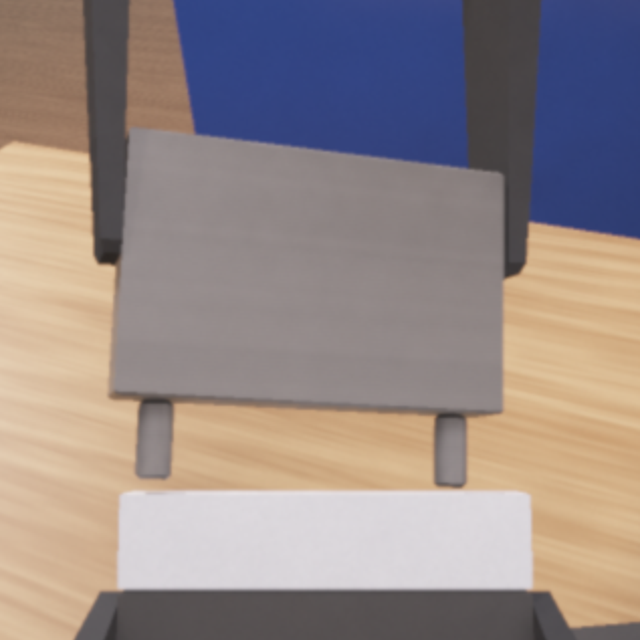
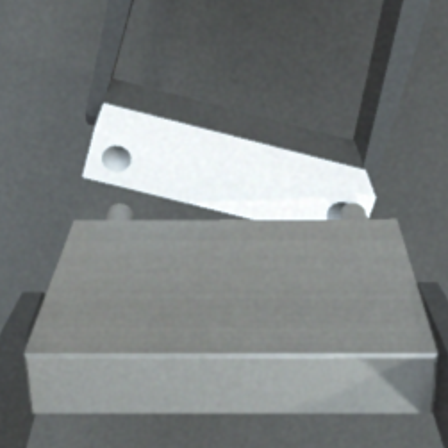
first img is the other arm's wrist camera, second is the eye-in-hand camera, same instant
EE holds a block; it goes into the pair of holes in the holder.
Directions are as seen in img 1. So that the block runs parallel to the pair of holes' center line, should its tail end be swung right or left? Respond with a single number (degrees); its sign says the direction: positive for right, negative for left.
-2
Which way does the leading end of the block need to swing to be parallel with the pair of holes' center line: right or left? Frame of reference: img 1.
Right
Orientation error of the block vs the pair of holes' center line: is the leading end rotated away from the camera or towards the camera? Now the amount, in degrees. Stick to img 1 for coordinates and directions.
Towards, 2°
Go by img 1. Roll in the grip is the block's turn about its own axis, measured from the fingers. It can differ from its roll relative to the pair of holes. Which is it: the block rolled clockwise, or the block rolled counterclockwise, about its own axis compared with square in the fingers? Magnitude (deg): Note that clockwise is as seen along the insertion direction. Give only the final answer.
0°
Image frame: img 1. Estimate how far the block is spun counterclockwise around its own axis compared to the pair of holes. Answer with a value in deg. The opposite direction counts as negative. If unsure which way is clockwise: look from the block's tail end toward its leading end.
17
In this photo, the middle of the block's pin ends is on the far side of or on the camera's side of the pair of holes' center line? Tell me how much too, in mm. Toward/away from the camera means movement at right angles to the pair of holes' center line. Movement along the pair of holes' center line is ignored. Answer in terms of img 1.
Far side, 3.7 mm
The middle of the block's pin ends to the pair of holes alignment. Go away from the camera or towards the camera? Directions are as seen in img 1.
Towards
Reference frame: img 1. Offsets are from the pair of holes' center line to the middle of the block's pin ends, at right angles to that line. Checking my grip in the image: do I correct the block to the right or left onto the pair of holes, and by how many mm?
Right, 2.0 mm
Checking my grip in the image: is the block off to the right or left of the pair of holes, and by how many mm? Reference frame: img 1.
Left, 2.0 mm
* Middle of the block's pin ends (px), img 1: (307, 484)
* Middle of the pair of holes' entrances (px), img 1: (325, 493)
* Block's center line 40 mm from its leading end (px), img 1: (317, 164)
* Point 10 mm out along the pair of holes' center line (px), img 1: (325, 407)
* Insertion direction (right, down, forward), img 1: [0.00, 0.99, -0.12]
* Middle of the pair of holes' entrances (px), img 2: (229, 187)
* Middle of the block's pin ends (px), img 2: (236, 213)
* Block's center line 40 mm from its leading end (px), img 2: (230, 383)
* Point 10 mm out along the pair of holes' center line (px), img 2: (230, 217)
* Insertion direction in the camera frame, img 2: [-0.01, -0.30, 0.95]
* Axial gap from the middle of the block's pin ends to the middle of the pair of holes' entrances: 0.9 mm
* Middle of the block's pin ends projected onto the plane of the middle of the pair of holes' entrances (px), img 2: (236, 210)
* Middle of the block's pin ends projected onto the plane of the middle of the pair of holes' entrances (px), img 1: (307, 491)
